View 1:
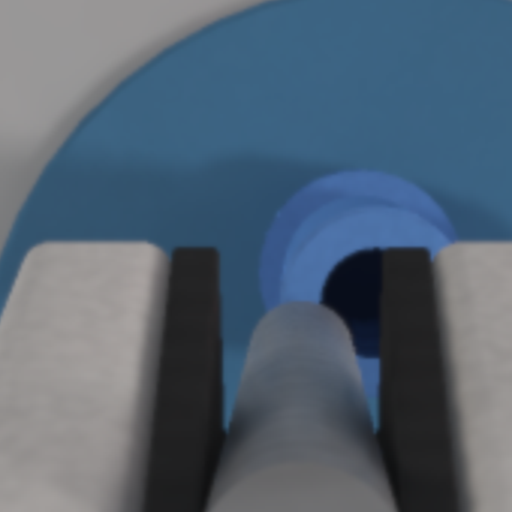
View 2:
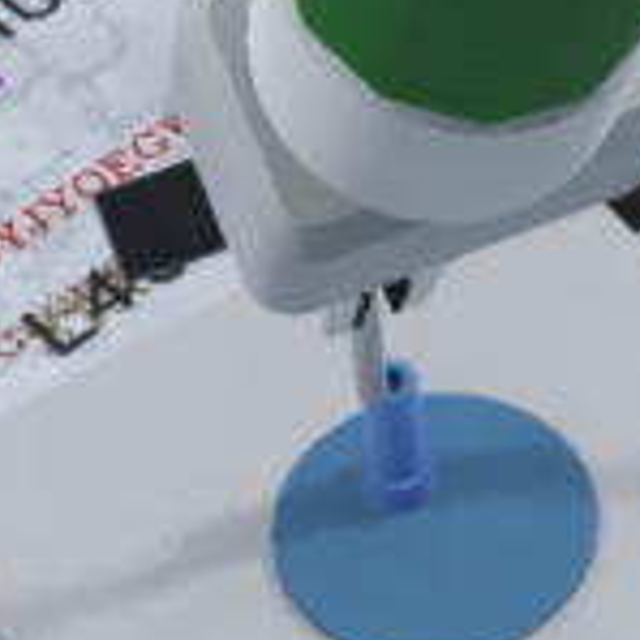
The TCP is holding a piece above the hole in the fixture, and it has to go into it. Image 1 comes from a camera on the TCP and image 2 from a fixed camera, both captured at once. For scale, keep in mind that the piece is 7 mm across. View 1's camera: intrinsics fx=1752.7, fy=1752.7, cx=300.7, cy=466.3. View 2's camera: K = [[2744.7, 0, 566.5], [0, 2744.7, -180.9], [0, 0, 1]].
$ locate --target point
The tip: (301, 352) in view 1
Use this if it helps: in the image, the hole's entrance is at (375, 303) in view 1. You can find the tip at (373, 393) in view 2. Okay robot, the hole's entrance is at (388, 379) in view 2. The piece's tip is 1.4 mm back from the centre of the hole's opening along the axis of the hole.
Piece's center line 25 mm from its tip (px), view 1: (301, 406)
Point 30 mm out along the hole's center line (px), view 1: (400, 355)
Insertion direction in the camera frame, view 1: [0.00, -0.18, 0.98]
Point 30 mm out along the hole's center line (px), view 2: (378, 287)
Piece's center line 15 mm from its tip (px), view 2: (367, 348)
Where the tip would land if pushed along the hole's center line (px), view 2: (373, 397)
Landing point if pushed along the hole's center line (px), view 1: (301, 350)

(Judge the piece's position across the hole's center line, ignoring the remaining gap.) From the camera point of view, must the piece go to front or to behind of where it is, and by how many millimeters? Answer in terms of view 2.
To behind, 5 mm

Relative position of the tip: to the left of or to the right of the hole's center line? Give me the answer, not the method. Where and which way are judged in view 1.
Left

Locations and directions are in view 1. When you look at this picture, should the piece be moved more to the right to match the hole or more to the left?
right

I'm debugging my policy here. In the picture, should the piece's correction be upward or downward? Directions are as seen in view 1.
Upward

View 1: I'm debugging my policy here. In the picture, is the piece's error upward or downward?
Downward
